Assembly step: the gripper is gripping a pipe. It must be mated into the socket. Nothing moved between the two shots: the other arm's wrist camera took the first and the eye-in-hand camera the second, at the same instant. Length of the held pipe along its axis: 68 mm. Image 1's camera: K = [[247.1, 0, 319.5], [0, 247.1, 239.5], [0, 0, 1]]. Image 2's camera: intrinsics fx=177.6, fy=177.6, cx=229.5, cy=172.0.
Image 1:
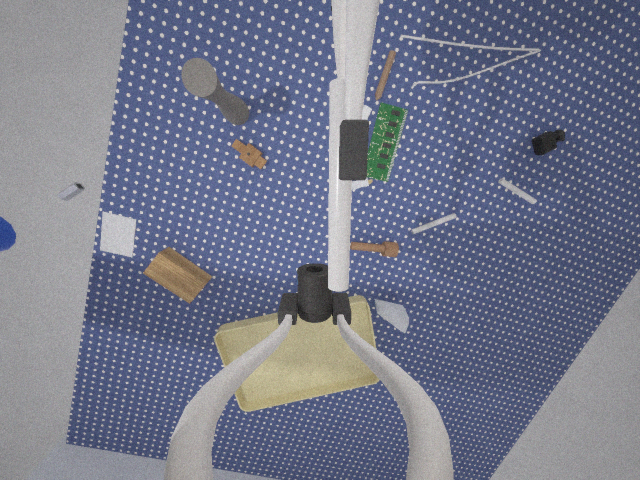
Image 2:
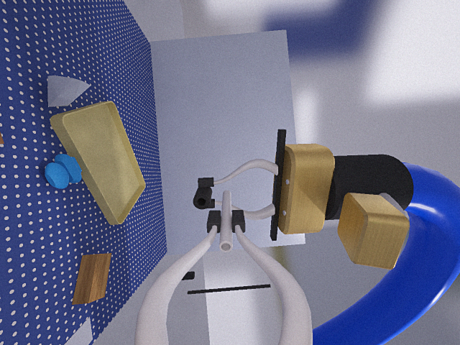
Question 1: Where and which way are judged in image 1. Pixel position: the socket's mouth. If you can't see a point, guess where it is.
(314, 269)

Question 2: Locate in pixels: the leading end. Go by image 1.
(338, 286)

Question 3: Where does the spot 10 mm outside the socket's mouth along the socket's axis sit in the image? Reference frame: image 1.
(314, 248)

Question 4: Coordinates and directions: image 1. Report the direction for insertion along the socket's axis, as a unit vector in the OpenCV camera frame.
[0.00, 0.97, 0.25]

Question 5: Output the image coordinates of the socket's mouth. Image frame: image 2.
(201, 202)

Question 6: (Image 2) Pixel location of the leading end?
(226, 193)

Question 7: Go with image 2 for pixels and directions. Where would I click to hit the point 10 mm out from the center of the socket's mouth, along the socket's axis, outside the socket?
(199, 207)

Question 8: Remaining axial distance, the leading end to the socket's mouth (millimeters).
2 mm

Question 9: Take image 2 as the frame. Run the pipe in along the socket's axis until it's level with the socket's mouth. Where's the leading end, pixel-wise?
(226, 192)

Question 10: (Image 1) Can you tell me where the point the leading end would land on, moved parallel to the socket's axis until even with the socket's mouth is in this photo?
(338, 292)

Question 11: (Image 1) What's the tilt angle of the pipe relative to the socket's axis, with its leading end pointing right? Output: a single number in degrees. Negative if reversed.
0

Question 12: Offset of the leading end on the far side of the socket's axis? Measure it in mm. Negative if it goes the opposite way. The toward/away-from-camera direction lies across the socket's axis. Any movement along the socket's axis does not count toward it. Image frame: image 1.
-24

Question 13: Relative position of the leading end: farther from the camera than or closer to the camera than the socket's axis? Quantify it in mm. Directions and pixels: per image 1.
closer, 24 mm

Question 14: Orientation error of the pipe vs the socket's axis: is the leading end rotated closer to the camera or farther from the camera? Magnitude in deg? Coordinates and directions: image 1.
0°

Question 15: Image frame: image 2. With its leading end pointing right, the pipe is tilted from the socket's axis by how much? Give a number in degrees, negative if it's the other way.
0
